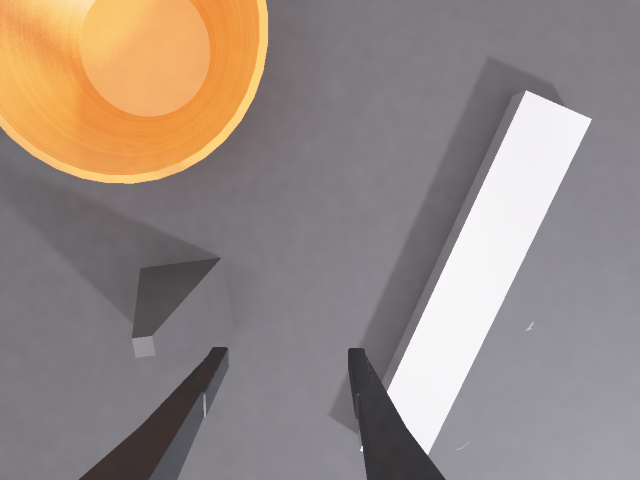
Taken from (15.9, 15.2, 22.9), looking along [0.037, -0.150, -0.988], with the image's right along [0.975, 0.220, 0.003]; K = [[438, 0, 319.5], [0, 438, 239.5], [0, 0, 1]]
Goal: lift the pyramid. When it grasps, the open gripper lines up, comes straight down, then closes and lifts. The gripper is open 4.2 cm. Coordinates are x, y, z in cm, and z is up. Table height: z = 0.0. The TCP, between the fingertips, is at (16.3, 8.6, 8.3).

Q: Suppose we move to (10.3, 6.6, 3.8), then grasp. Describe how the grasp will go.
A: It's held firmly, and lifts cleanly.

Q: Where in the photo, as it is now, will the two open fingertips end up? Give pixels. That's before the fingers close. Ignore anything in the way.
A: (111, 330) and (203, 330)

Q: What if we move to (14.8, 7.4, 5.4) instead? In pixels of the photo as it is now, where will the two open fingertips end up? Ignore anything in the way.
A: (202, 348) and (302, 349)
